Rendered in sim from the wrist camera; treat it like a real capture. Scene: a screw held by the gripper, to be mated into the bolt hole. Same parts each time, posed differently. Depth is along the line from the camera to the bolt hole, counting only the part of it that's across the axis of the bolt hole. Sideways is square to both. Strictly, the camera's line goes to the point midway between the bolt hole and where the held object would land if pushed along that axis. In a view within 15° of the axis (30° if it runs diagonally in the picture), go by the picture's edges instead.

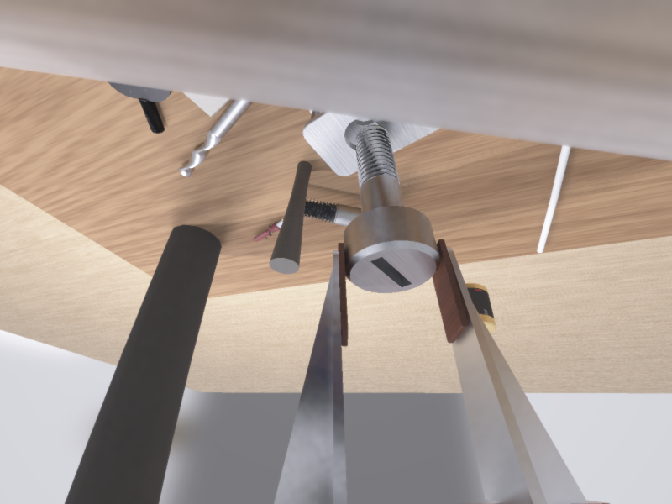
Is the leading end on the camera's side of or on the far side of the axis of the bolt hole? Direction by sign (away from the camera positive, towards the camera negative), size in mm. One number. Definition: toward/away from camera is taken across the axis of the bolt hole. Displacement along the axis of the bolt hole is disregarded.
2

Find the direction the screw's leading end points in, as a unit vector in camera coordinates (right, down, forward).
[-0.02, -0.82, 0.58]

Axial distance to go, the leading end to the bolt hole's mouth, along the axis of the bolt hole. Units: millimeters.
1 mm

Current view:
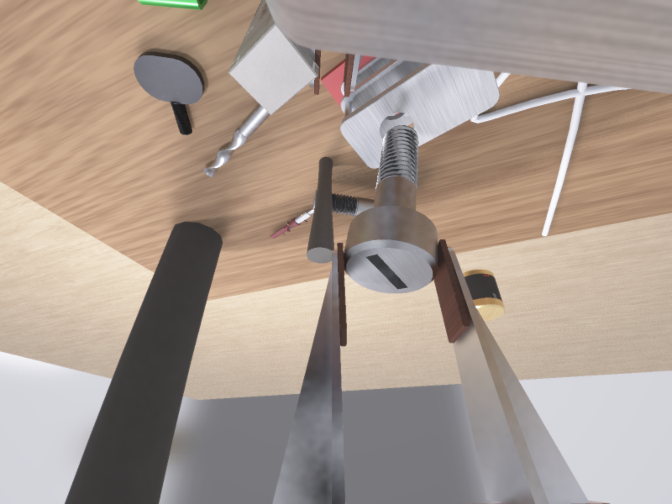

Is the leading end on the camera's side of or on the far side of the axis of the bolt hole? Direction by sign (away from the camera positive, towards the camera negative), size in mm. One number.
-4

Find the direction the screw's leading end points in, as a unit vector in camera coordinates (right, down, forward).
[0.18, -0.81, 0.56]

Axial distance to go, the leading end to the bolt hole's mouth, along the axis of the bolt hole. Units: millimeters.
18 mm

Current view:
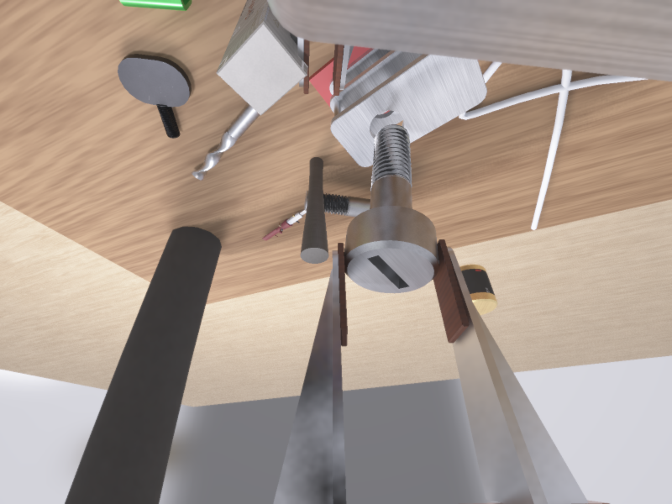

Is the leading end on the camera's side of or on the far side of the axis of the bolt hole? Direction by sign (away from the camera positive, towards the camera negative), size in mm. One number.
-4

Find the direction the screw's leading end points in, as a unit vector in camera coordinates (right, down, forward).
[0.12, -0.82, 0.57]

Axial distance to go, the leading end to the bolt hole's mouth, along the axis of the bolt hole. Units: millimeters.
19 mm

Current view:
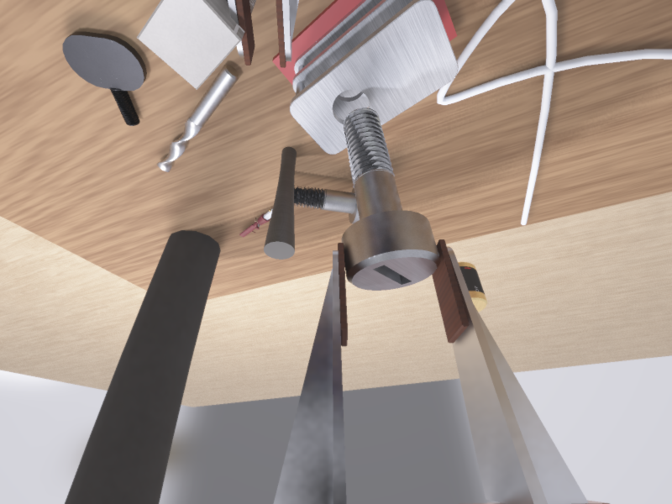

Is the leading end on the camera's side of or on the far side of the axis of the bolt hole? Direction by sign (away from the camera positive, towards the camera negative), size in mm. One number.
1

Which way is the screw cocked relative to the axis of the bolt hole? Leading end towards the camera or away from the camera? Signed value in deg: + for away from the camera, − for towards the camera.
-9

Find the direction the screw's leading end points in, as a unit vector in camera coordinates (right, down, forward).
[-0.11, -0.89, 0.45]

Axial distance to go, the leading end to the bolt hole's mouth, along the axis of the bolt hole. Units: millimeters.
14 mm

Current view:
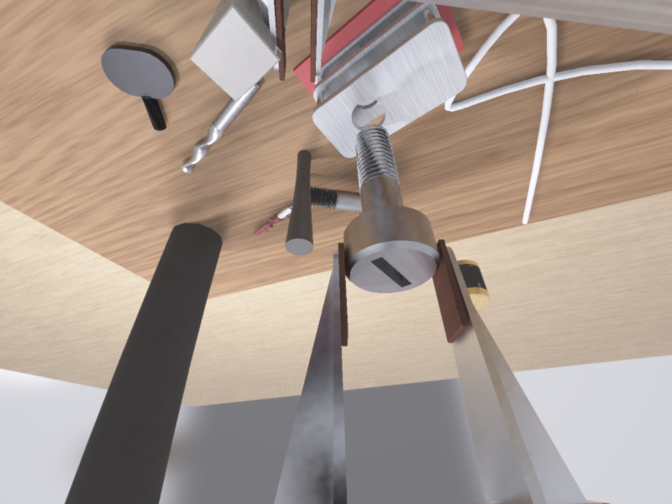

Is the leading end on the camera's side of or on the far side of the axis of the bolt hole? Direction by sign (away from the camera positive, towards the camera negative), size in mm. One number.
0

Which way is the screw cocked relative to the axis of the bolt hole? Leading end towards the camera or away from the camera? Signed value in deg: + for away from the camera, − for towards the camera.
0

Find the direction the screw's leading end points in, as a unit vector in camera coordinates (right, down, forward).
[-0.02, -0.82, 0.58]

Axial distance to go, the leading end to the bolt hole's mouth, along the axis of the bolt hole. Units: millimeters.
23 mm

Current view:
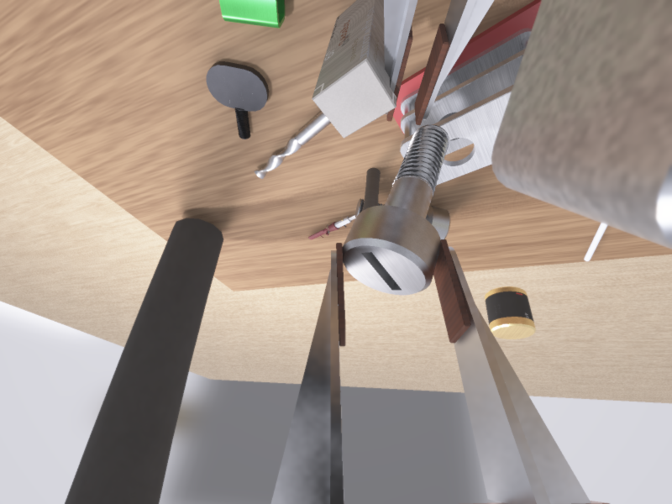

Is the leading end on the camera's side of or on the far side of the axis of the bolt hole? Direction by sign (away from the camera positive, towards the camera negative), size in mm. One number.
-25

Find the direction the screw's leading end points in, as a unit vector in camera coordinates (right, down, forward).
[0.37, -0.78, 0.49]

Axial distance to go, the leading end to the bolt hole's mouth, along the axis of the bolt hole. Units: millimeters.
16 mm

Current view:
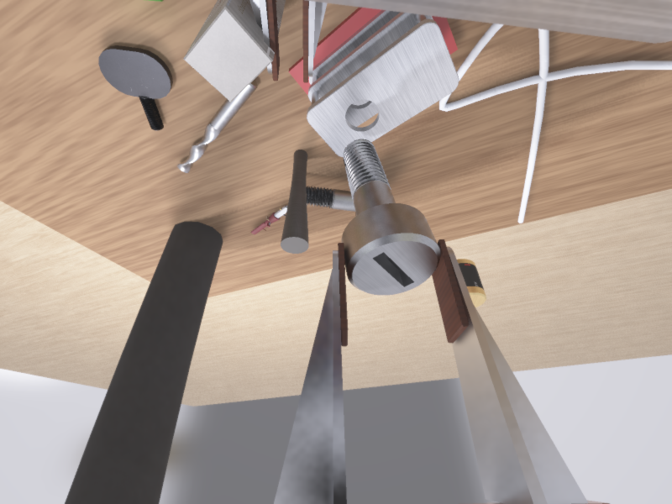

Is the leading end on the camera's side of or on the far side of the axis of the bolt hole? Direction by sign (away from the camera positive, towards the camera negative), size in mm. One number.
7

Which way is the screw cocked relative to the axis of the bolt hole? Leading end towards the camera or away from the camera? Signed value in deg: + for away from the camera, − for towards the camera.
6

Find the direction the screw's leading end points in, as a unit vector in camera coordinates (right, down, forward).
[-0.11, -0.74, 0.67]

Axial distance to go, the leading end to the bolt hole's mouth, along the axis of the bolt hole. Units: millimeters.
27 mm
